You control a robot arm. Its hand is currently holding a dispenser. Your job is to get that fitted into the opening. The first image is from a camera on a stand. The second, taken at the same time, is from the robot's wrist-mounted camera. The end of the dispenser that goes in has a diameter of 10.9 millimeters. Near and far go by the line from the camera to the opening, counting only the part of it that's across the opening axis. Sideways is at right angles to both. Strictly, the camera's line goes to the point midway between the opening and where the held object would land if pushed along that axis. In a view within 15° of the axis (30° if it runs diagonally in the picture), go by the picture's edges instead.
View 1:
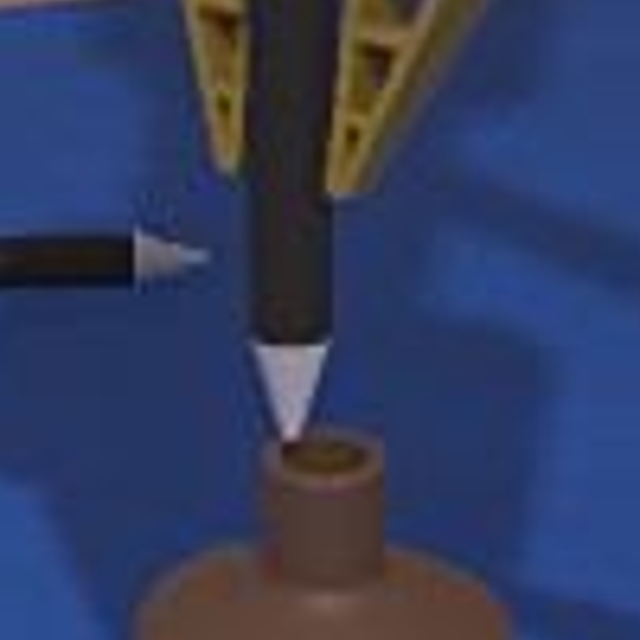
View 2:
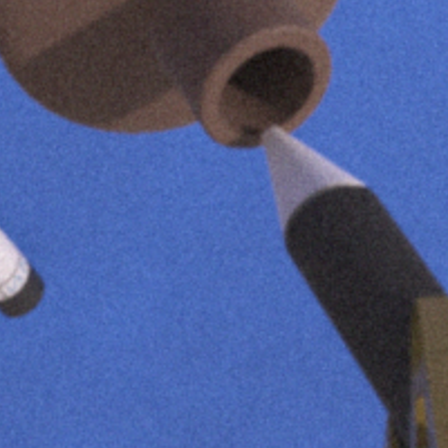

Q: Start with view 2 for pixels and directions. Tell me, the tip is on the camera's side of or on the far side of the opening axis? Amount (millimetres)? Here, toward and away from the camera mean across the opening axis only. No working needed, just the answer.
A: 5 mm to the far side

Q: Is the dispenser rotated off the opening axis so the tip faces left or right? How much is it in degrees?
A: 0°

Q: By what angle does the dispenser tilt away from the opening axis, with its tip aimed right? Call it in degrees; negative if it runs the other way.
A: 0

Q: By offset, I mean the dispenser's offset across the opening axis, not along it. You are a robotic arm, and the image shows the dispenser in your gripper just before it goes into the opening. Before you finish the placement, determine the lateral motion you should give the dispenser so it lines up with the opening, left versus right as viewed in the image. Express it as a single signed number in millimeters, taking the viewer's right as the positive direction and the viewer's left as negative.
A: +2 mm

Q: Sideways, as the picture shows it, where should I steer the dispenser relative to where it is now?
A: Further right
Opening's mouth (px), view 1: [323, 455]
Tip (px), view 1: [290, 436]
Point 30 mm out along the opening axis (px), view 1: [324, 252]
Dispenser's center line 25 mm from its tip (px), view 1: [290, 269]
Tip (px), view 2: [270, 134]
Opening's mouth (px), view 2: [267, 92]
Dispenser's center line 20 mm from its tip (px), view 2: [347, 247]
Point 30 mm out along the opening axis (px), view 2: [389, 269]
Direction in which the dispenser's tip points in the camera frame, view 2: [-0.36, -0.75, 0.56]
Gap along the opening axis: 1 mm
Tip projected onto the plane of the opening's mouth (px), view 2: [265, 126]
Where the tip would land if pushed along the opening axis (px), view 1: [290, 446]
